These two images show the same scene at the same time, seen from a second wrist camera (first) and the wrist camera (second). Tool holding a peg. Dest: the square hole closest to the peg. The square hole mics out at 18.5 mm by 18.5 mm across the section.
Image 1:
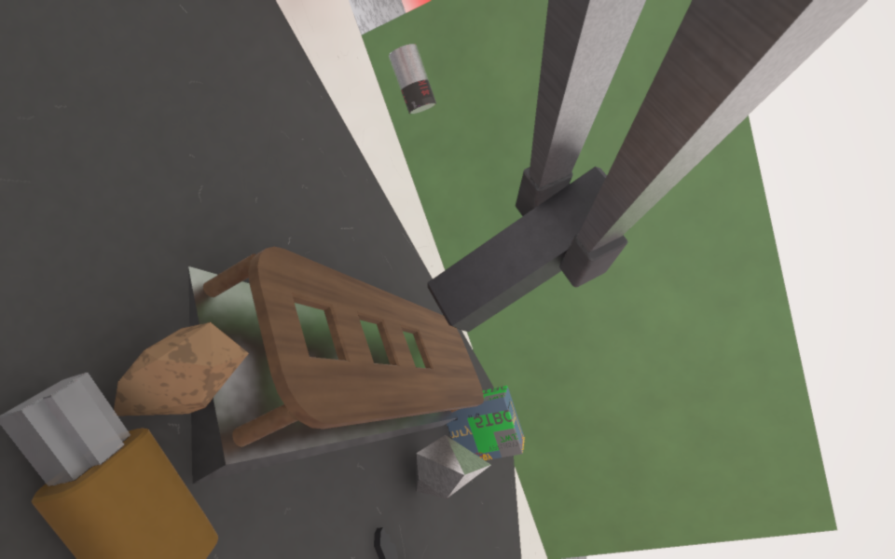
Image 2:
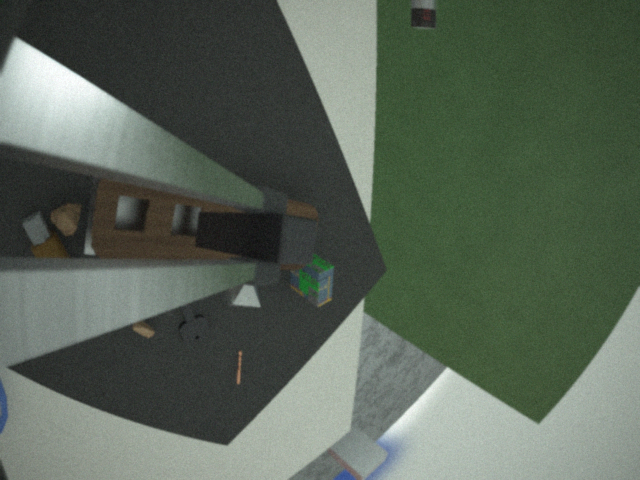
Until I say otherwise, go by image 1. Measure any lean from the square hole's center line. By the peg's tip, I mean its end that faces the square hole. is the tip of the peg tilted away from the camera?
no
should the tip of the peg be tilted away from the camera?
yes
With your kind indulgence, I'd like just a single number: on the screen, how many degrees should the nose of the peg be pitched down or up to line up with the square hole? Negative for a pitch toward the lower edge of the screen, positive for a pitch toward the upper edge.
+7°
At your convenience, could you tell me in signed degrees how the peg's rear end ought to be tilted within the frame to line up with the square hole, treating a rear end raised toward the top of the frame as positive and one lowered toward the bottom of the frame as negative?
-7°
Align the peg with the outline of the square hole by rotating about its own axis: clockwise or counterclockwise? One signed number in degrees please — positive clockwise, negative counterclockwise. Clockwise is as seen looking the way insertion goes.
0
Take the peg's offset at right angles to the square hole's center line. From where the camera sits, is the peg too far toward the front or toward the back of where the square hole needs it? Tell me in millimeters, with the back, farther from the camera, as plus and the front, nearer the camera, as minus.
+1.6 mm
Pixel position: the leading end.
(445, 309)
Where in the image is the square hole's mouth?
(379, 340)
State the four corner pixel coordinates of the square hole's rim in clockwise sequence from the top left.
(358, 313), (383, 320), (398, 364), (374, 362)
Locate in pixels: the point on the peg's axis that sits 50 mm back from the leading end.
(565, 229)
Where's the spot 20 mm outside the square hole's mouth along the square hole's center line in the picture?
(425, 316)
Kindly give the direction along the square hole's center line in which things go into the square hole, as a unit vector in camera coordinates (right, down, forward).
[-0.87, 0.45, 0.21]
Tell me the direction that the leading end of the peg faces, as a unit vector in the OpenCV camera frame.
[-0.81, 0.56, 0.16]
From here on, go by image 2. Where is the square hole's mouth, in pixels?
(187, 221)
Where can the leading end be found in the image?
(210, 230)
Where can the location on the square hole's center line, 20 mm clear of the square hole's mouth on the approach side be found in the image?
(201, 227)
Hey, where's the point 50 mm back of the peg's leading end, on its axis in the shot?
(268, 237)
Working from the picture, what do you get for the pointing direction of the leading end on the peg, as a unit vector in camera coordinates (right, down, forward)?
[-0.74, -0.07, 0.67]
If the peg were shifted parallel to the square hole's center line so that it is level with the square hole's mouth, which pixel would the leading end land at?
(190, 222)
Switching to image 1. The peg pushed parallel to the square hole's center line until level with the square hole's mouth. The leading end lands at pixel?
(382, 341)
